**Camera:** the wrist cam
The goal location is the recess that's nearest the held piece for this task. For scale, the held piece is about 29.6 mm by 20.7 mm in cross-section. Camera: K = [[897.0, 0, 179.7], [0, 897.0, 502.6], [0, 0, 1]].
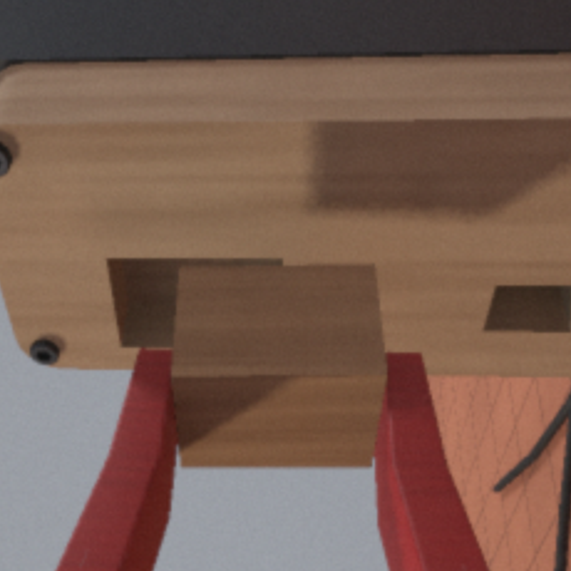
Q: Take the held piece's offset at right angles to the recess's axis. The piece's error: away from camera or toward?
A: Toward the camera.

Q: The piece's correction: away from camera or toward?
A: Away from the camera.

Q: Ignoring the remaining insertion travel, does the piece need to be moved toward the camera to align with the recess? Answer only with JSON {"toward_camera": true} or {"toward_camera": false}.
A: {"toward_camera": false}

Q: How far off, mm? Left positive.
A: -13.6 mm

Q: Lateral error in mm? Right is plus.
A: 13.6 mm

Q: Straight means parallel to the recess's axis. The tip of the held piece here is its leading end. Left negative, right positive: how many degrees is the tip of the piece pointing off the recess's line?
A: -2°
